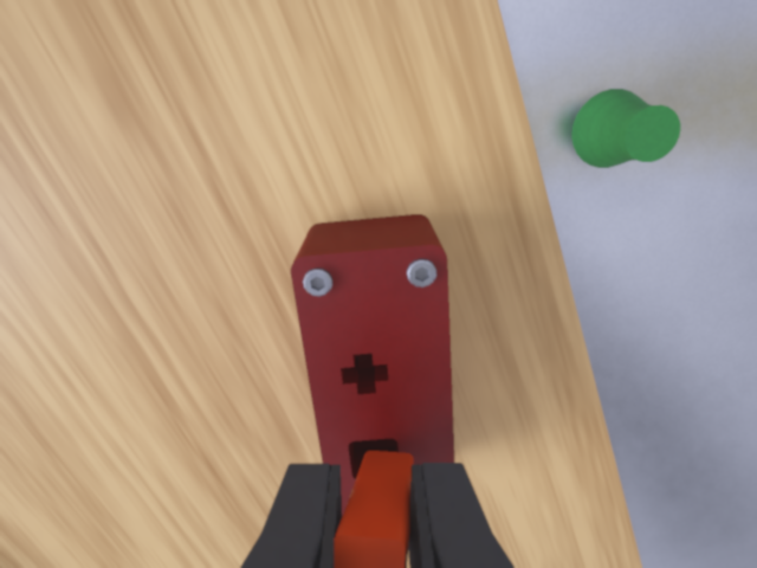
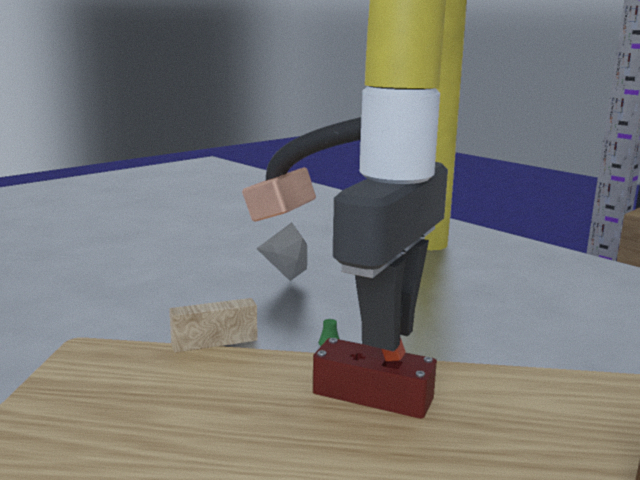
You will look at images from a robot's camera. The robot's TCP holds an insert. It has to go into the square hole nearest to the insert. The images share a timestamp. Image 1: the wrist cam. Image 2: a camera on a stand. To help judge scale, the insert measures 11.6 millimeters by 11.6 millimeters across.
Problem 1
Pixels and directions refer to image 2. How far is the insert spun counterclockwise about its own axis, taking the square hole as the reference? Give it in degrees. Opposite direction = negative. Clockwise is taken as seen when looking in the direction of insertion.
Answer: -5

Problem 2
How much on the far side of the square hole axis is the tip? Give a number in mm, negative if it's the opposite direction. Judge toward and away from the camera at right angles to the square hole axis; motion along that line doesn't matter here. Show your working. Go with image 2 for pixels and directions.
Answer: Image 2: tip at [395, 356], square hole at [392, 363]
Image 1: tip at [388, 476], square hole at [374, 459]
Let g be the gap along the axis, d the offset away from image 2's camera, and s the offset to the right in image 2
s ≈ 2.0 mm
In image 2 it looks 5.2 mm out along the axis: 0.88 g + 0.47 d = 5.2
In image 1 it looks 3.3 mm across the axis (right is positive): 0.94 d + 0.34 s = 3.3
Solving: g = 4.4 mm, d = 2.8 mm
Answer: 2.8

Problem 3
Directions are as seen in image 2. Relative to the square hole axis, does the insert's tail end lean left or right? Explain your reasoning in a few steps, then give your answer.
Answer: Tip at [395, 356]
10 mm back along its center line: [391, 343]
If it were straight, that would be at [396, 342]
The difference has a component of 5.4 px left
At about 1.52 px/mm, that's 5.4 / 1.52 = 3.6 mm
Its tail end leans asin(3.6 / 10) = 21° that way, so its tip points right
Answer: Left
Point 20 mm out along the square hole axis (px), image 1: [375, 528]
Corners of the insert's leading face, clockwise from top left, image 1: [364, 450], [413, 453], [412, 502], [363, 498]
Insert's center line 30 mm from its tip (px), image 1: [372, 551]
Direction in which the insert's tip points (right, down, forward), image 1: [0.12, -0.04, 0.99]
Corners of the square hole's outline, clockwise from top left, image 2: [386, 358], [403, 361], [398, 369], [380, 366]
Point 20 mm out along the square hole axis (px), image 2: [393, 336]
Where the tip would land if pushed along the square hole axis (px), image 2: [395, 362]
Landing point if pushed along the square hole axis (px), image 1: [387, 462]
